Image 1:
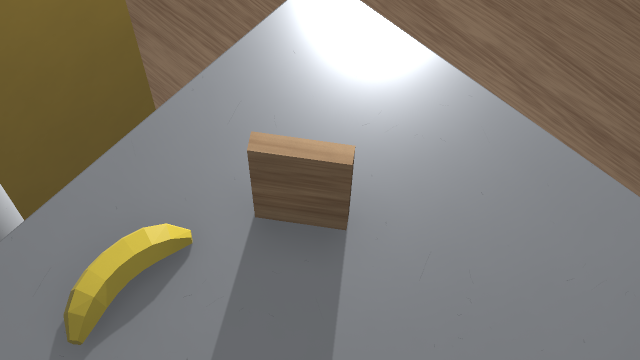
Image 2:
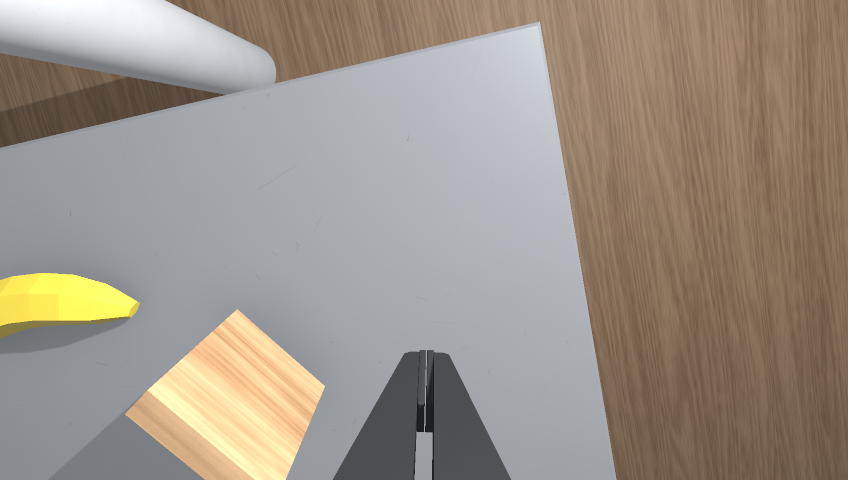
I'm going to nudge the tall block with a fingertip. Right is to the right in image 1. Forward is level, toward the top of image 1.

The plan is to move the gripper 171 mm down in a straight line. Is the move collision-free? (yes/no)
yes
